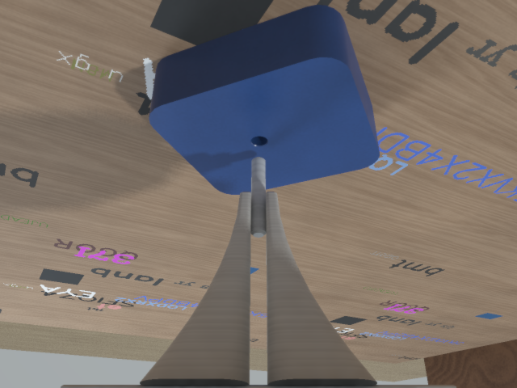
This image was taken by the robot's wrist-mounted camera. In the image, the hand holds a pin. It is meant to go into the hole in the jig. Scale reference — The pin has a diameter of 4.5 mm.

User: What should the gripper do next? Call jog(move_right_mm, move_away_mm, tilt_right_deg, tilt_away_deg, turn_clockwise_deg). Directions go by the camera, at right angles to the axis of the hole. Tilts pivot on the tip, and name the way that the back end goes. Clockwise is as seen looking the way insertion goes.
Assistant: jog(0.3, -5.7, 0, 3, 0)
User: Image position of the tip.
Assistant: [258, 159]
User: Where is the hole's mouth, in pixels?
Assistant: [259, 141]
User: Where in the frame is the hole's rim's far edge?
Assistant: [259, 146]
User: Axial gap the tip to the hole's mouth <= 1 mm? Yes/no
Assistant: no
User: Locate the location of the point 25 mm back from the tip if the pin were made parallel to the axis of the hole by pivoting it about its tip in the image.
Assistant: [258, 229]
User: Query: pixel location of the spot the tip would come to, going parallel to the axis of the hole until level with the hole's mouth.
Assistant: [258, 151]
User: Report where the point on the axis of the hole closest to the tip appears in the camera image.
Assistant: [259, 149]
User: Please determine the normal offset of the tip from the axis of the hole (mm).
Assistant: 6 mm
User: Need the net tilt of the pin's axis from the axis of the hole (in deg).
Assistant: 3.1°
